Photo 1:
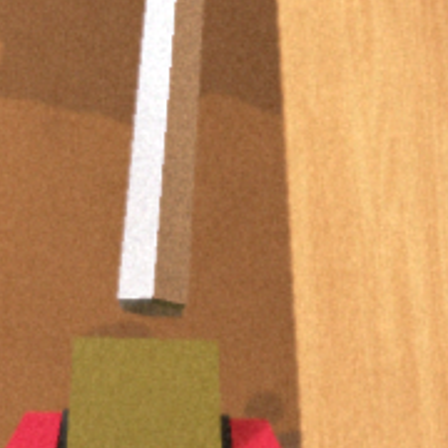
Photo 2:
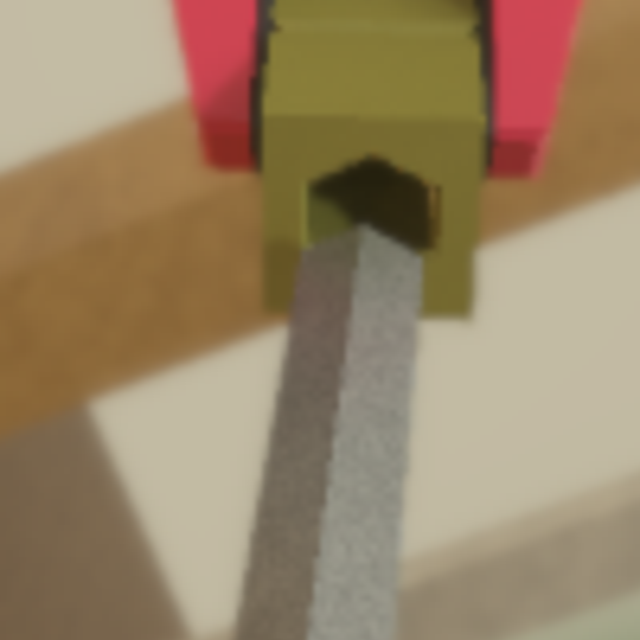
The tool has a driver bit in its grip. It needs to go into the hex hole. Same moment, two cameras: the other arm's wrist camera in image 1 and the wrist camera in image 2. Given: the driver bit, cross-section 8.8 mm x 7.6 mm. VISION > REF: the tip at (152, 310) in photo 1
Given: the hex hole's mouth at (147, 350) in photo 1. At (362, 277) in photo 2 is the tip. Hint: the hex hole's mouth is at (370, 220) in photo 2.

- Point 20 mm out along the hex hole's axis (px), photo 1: (150, 173)
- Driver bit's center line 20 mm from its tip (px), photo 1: (165, 145)
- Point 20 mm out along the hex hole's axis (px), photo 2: (368, 416)
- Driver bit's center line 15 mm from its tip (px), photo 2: (342, 429)
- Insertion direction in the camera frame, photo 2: [0.09, -0.45, 0.89]
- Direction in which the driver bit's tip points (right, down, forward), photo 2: [0.15, -0.45, 0.88]
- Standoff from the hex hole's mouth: 0.4 cm
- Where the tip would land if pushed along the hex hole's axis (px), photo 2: (362, 238)
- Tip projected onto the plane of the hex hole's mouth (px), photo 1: (151, 353)
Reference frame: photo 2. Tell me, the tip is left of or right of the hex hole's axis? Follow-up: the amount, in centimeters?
0.0 cm
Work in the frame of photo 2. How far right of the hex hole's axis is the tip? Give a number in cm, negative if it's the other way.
0.0
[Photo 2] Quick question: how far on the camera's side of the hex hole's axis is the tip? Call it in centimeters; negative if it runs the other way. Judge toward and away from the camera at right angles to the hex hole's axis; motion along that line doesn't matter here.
-0.1
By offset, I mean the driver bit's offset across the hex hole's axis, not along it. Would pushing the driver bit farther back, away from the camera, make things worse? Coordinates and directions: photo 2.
Yes
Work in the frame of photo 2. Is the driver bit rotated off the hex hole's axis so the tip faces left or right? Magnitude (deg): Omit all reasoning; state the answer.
4° right
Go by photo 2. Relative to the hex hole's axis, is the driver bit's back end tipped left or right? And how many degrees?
4° left
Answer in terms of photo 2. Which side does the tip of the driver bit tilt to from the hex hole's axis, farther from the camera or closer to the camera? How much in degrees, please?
0°
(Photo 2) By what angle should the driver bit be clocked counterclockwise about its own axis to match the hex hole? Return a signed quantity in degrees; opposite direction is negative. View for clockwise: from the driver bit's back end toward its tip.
0
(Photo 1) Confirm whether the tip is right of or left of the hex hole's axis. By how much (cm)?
0.0 cm
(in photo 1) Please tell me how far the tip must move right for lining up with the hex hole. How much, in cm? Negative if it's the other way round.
0.0
